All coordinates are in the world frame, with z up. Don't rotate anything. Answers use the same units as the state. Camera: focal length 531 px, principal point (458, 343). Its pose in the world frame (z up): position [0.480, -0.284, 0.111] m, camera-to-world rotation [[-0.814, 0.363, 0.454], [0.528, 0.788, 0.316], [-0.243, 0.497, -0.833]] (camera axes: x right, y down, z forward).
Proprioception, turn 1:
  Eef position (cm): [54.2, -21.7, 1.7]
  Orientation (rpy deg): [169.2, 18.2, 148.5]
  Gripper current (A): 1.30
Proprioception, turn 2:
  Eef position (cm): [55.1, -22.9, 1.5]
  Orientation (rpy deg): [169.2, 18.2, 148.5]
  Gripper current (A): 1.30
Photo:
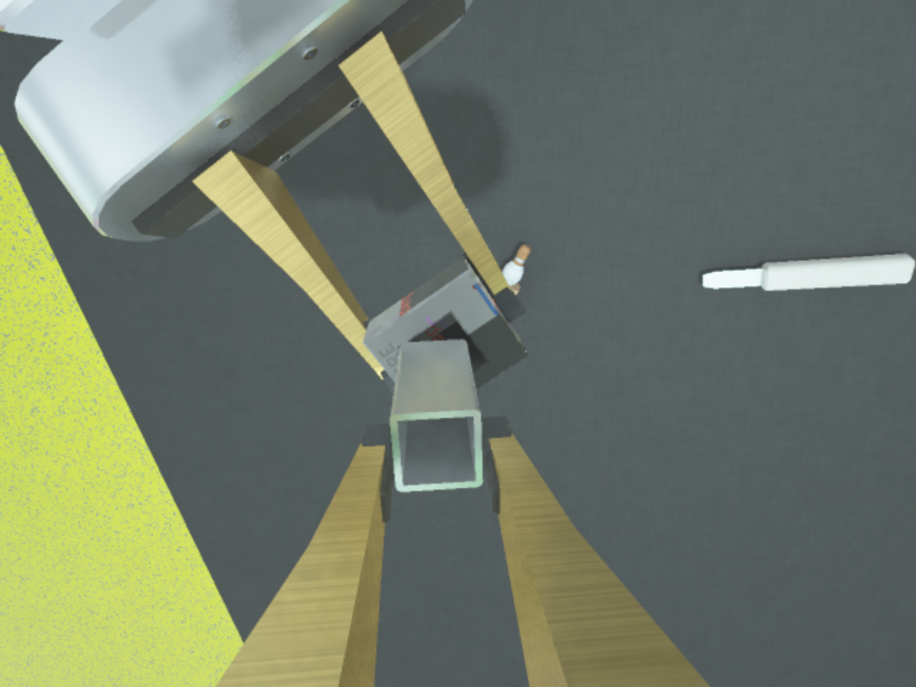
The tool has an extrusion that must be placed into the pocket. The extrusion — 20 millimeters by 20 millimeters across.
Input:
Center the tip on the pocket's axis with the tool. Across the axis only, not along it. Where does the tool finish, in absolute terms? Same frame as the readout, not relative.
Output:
[54.8, -22.9, 1.4]
